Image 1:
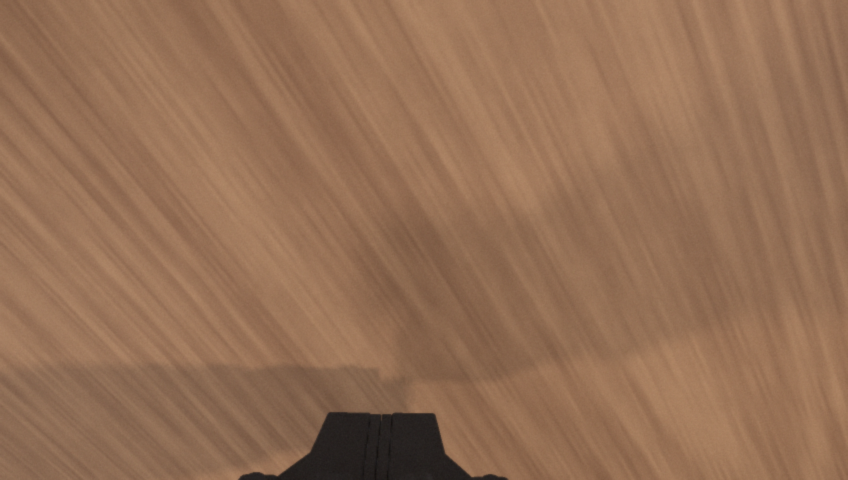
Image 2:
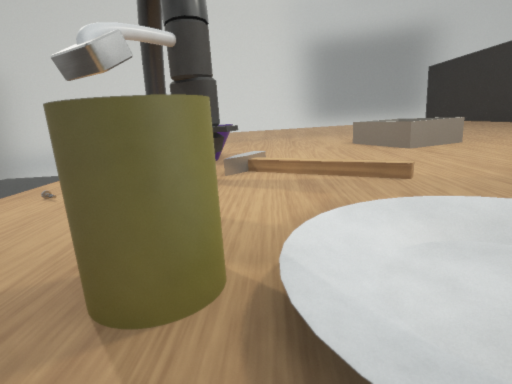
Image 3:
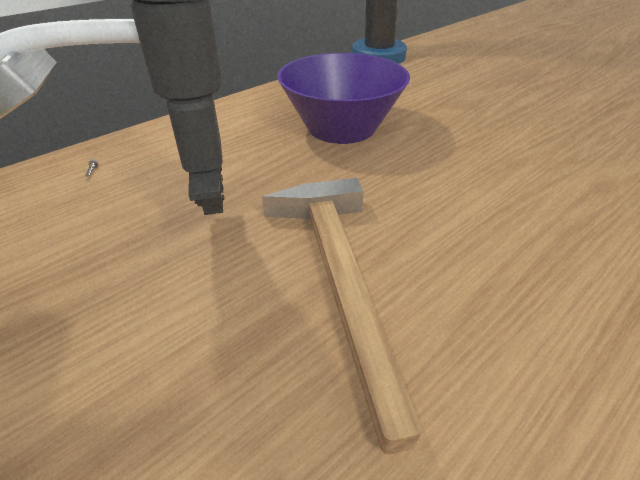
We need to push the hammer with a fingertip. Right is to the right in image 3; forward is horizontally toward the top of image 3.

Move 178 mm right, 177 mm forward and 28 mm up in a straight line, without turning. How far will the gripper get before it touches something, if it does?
About 121 mm
